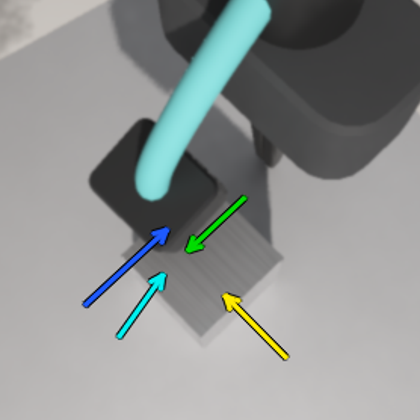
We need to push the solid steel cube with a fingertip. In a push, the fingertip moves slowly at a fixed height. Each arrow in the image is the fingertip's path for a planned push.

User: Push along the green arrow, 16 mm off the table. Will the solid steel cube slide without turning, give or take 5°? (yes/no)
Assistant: no
